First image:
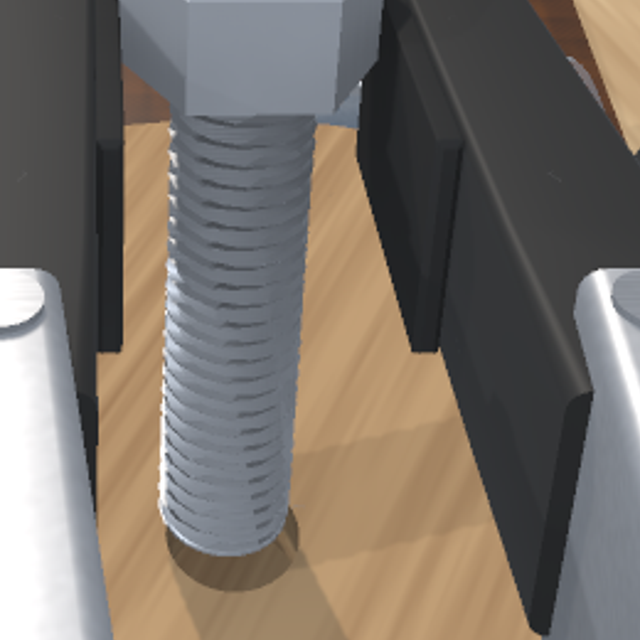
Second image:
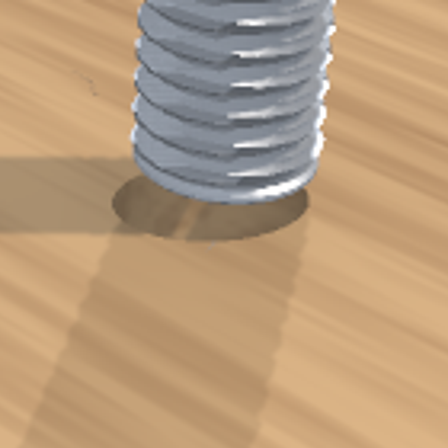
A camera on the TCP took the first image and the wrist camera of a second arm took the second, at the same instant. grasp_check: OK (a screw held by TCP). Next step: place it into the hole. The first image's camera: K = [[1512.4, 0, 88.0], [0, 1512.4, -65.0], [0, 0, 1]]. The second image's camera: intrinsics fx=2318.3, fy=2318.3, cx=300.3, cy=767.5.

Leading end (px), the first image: (223,509)
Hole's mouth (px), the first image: (232,532)
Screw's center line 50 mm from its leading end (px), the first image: (247,32)
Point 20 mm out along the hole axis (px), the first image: (230,383)
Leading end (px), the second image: (225,161)
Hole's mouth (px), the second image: (210,200)
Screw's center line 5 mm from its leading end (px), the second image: (230,85)
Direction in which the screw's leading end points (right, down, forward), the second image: [-0.09, 0.74, 0.67]
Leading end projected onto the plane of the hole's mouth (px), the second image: (226,197)
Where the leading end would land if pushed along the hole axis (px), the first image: (223,525)
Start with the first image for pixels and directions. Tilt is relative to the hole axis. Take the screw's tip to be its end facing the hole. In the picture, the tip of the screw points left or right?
left
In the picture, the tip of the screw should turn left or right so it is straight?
right
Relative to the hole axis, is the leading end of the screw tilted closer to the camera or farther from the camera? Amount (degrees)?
Closer, 7°
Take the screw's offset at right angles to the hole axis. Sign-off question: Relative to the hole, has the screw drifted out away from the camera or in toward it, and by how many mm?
Out away from the camera, 0.7 mm
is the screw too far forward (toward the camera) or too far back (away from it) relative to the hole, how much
too far back, 0.7 mm
